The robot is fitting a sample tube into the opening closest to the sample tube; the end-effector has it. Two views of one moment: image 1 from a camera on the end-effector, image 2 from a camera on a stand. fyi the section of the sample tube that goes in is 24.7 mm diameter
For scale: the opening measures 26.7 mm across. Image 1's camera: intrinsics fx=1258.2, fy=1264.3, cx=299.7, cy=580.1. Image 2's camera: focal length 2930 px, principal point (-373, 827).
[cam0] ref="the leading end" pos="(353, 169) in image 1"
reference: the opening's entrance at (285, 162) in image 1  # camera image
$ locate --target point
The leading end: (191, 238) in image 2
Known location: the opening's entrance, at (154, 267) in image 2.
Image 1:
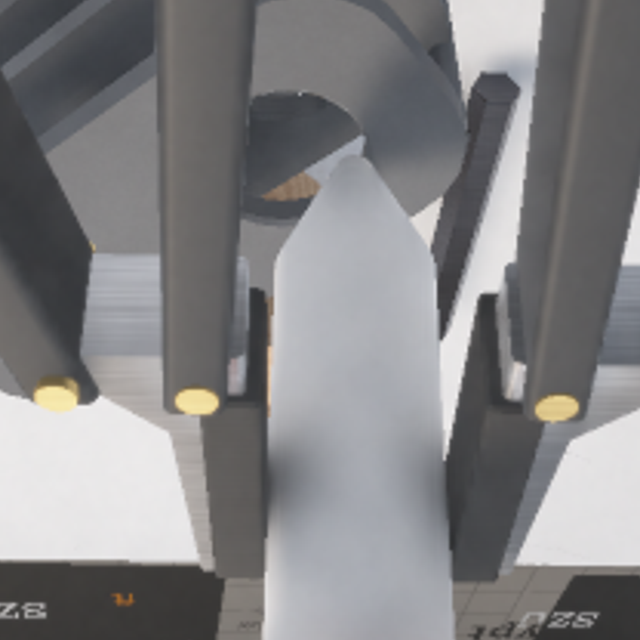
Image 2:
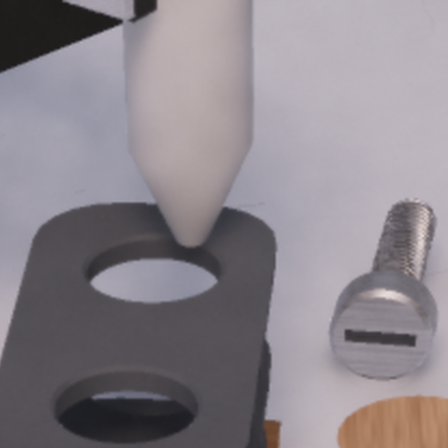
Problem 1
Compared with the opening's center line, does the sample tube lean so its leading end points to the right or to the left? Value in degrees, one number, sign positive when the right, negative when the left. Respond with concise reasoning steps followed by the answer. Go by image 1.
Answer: Leading end at (353, 169)
50 mm back along its center line: (356, 421)
If it were straight, that would be at (377, 421)
The difference has a component of 20.7 px to the left
At about 7.0 px/mm, that's 20.7 / 7.0 = 3.0 mm
Its rear end leans asin(3.0 / 50) = 3° that way, so its leading end points to the right
=> 3
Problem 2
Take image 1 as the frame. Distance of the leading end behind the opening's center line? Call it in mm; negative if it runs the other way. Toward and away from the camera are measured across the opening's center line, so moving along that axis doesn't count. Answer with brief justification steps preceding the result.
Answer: Image 1: leading end at (353, 169), opening at (285, 162)
Image 2: leading end at (191, 238), opening at (154, 267)
Let g be the gap along the axis, d the offset away from image 1's camera, and s the offset to the right in image 1
s ≈ 11.0 mm
In image 1 it looks 1.7 mm out along the axis: 0.68 g + 0.73 d - 0.03 s = 1.7
In image 2 it looks 5.6 mm out along the axis: 0.88 g - 0.3 d + 0.38 s = 5.6
Solving: g = 1.9 mm, d = 1.0 mm
=> 1.0
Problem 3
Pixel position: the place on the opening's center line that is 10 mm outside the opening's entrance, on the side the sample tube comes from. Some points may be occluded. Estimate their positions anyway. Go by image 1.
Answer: (288, 207)
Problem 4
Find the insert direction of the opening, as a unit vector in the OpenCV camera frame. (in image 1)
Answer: [-0.05, -0.87, 0.48]
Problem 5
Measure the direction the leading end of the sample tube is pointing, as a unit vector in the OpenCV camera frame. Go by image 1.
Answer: [0.01, -0.88, 0.48]
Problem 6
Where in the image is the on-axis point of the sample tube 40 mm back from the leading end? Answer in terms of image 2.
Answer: (188, 57)
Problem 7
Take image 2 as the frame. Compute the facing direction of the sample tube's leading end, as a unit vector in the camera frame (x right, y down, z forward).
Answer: [0.14, 0.75, 0.65]
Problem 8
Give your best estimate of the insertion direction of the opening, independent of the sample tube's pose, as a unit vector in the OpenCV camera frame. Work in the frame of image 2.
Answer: [0.10, 0.77, 0.62]
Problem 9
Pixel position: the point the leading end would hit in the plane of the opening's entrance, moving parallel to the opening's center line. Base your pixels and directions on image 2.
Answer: (191, 247)
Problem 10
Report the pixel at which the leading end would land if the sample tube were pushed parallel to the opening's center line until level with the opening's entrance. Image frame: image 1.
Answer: (352, 160)
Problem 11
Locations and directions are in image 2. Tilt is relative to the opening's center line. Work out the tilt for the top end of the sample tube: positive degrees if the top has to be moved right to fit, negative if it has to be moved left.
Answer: +2°
